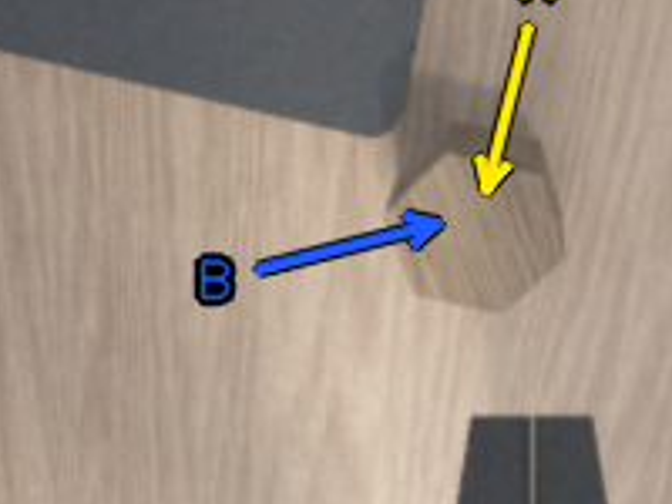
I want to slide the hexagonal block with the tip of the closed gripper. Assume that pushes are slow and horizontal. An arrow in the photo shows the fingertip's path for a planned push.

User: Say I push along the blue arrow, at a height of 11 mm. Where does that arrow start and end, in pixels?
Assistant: From (260, 268) to (437, 223)

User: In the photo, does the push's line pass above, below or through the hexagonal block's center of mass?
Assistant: Through it

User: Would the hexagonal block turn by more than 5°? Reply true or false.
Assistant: false
